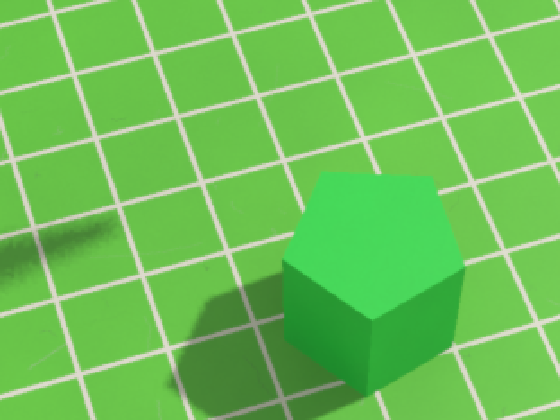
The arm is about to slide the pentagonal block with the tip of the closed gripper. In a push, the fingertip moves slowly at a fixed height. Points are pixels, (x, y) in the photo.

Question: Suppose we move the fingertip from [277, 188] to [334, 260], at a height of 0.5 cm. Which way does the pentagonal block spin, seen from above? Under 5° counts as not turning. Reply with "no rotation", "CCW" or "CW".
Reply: no rotation
